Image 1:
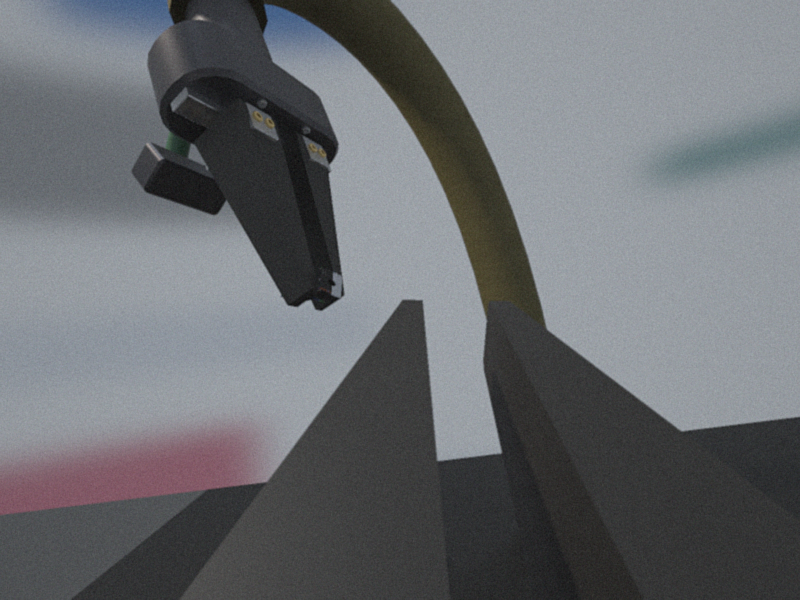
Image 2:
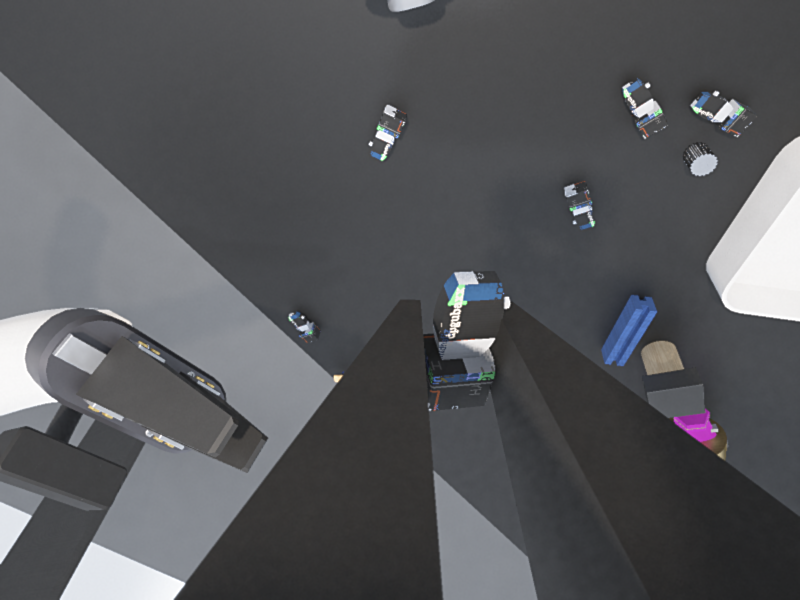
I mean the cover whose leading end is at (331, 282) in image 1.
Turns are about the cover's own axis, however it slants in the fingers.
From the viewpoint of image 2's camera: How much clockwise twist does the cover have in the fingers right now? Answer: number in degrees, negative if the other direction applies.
-12
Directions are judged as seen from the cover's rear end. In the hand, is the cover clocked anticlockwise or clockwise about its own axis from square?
anticlockwise
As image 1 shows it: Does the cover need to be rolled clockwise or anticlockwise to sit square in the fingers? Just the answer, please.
anticlockwise
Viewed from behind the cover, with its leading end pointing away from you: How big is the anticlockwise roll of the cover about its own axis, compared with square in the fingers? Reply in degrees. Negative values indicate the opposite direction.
12
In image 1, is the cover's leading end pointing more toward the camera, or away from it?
toward
